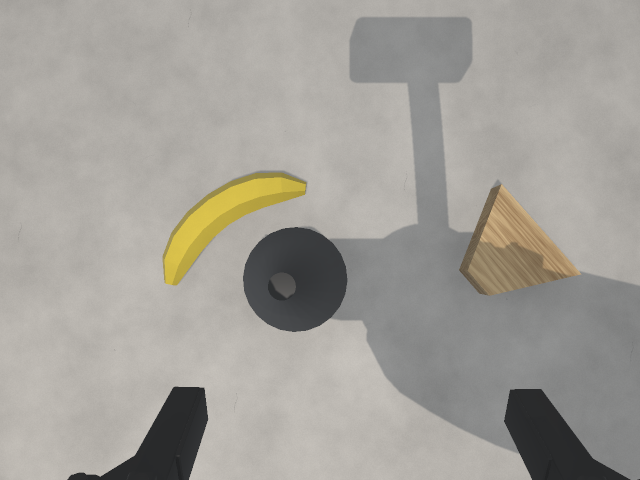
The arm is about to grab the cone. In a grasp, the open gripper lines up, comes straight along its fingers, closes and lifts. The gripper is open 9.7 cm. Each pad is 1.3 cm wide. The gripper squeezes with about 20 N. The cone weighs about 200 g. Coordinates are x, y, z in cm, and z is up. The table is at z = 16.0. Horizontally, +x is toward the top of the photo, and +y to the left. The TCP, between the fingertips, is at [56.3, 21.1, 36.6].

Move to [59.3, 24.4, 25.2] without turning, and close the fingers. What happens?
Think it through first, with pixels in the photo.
Open fingertips: [200, 289] and [369, 289]
Their height above the table: 9.2 cm
Way in: clear.
The fingers overlap it by 1.7 cm from their tips.
Width at the pads: 2.3 cm
Once gripped, the pads press on it about 20° from head-on.
Weight: about 200 g
Center of mass: [292, 280]
The pads can hold that.
Answer: It's held firmly, and lifts cleanly.

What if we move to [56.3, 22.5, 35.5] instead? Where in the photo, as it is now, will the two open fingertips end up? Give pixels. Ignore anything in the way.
[173, 393] and [453, 395]

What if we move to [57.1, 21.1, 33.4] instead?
[227, 357] and [474, 358]

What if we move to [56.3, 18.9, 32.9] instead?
[284, 375] and [525, 377]
